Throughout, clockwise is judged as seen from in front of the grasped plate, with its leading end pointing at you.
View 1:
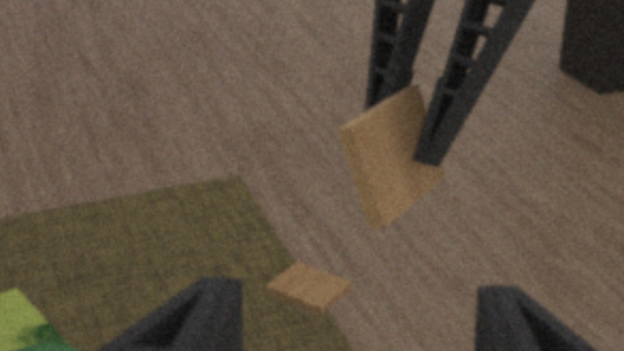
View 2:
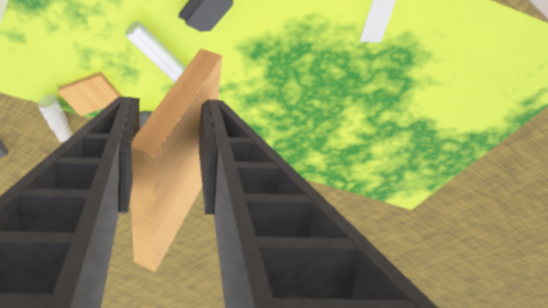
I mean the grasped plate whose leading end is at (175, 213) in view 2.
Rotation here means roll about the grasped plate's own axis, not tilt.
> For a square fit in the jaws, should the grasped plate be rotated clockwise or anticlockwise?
clockwise
